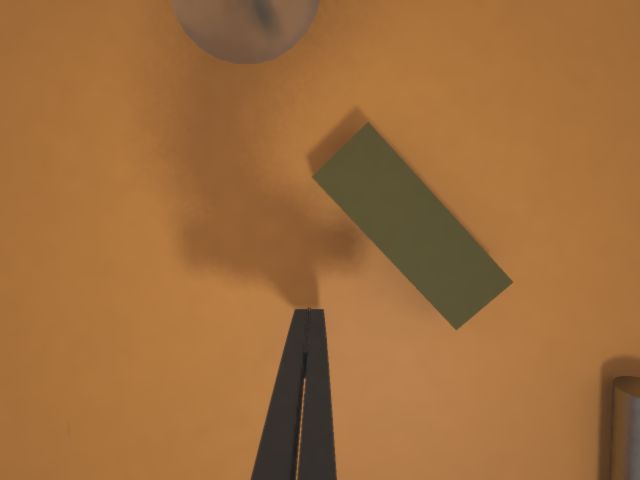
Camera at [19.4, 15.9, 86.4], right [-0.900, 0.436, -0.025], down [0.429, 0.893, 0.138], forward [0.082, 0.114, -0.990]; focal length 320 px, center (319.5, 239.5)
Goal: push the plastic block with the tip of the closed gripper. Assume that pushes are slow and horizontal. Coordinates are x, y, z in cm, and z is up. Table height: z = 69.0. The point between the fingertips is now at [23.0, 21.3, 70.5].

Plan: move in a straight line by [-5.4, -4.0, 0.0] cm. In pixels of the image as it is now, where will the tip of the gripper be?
[373, 202]

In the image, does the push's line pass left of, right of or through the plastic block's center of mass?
Left of it

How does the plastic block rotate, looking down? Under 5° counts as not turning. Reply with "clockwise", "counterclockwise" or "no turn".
clockwise

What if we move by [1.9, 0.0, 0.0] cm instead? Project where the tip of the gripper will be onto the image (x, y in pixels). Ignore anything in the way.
[277, 333]

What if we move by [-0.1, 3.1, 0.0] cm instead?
[337, 369]
